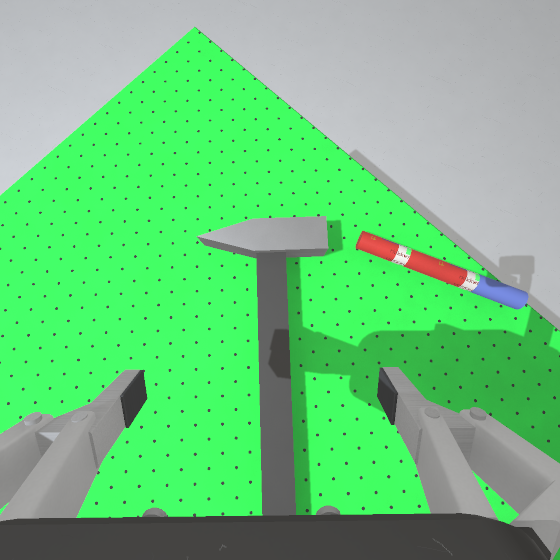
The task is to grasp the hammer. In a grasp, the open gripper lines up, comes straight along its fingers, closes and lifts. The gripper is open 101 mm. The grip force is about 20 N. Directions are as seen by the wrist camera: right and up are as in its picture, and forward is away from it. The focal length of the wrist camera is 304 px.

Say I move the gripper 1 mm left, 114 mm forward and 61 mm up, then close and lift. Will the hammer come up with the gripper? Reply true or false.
true
